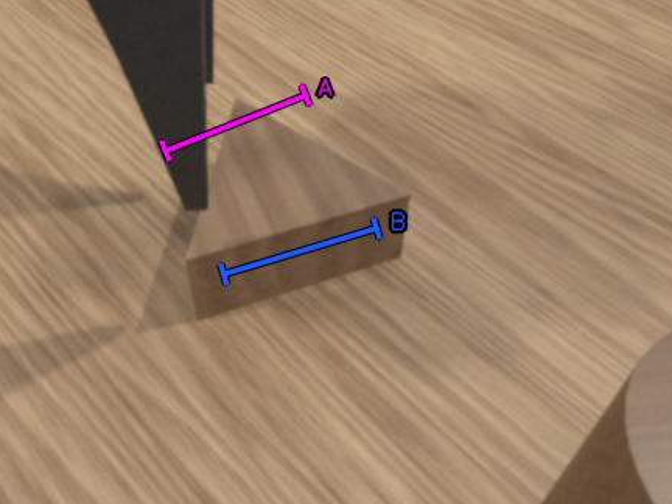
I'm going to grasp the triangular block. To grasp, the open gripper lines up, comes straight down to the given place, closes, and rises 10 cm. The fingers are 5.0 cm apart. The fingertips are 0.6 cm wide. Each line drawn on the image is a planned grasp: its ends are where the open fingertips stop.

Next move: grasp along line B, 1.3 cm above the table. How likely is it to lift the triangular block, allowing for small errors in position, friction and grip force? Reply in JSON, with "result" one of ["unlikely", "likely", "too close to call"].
{"result": "unlikely"}
